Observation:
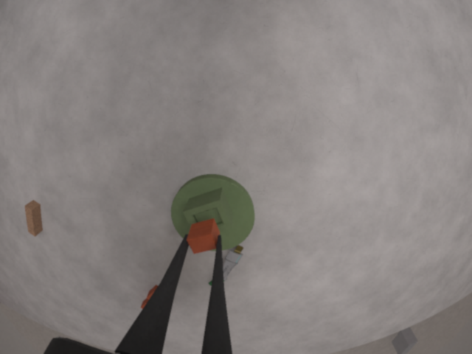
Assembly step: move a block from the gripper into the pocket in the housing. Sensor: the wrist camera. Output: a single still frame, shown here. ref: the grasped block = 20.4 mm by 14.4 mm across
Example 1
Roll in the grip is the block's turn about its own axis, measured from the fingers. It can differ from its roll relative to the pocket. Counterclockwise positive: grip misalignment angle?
+18.1°
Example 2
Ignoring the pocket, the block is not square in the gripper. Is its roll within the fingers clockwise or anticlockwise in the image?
Anticlockwise
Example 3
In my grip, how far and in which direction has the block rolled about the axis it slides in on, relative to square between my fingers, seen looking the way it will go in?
18.1° counterclockwise
